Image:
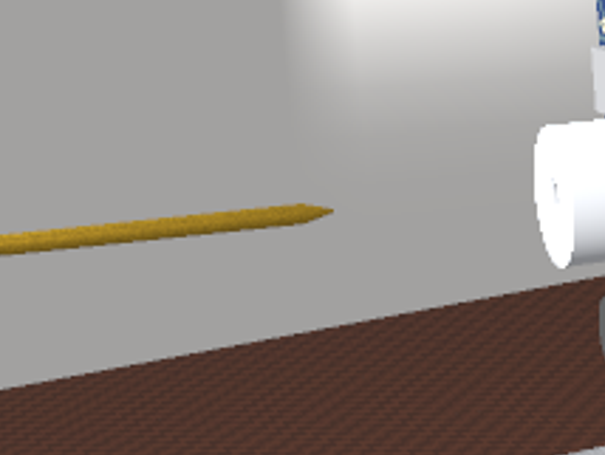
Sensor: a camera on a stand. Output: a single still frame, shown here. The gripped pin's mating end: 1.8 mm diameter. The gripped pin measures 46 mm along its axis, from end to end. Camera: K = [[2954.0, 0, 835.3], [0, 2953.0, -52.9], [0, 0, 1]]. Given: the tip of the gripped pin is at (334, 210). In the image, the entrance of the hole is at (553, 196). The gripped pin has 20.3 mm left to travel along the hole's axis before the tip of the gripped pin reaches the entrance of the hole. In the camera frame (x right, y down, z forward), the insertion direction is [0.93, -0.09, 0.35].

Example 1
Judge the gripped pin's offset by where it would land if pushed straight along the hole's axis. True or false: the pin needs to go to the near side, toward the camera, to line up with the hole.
False
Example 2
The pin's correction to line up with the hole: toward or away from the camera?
Away
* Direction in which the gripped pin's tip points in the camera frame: [0.96, -0.08, 0.27]
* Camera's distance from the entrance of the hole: 26.8 cm
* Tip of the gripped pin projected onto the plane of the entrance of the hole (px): (559, 183)
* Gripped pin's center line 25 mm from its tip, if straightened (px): (38, 247)
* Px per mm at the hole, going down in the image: 11.1
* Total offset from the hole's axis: 2.6 mm
